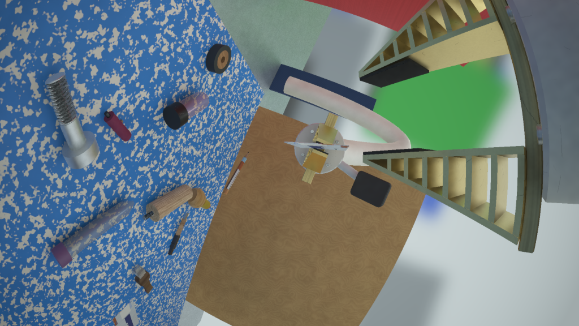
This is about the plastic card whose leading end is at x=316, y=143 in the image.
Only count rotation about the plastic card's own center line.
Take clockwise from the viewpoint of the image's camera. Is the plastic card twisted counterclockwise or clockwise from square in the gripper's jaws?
counterclockwise
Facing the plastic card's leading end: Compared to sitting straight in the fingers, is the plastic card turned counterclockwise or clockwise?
counterclockwise
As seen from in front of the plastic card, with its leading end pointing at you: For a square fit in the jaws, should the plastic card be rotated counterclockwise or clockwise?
clockwise
